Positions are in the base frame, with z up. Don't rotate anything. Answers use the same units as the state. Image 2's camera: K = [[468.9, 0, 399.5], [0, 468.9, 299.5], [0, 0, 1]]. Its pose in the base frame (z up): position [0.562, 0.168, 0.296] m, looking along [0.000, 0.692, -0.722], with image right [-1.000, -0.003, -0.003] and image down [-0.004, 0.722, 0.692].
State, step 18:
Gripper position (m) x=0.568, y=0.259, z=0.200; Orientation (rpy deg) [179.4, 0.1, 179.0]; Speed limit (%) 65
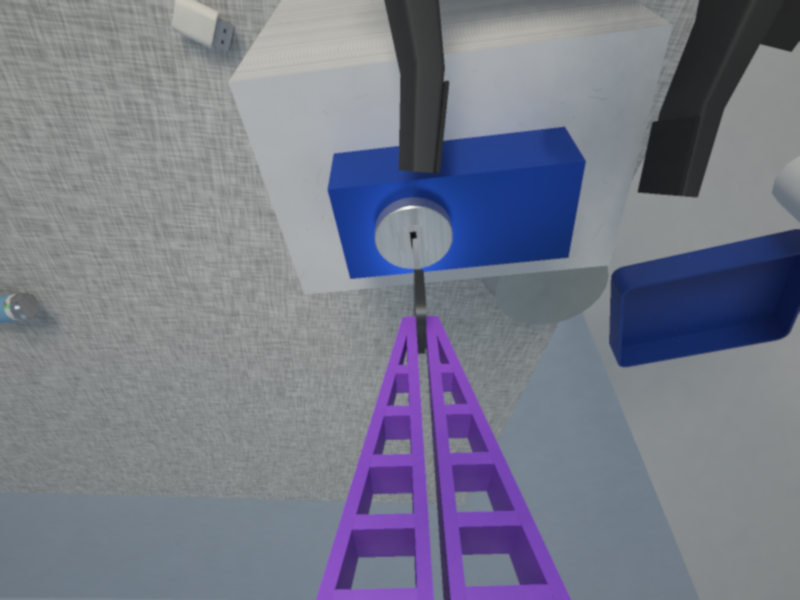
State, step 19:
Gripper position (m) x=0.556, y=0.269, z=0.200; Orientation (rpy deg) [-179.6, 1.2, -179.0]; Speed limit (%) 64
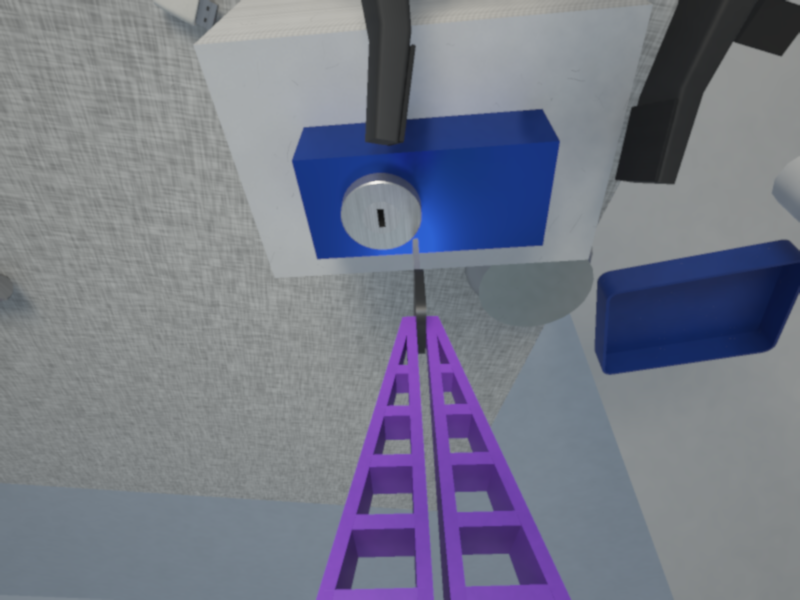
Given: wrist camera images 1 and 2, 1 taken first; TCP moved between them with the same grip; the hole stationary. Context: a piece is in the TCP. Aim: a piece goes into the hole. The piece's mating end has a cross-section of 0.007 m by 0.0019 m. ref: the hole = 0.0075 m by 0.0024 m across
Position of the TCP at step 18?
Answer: x=0.568, y=0.259, z=0.200
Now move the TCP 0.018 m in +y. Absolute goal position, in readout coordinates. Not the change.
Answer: x=0.556, y=0.287, z=0.200
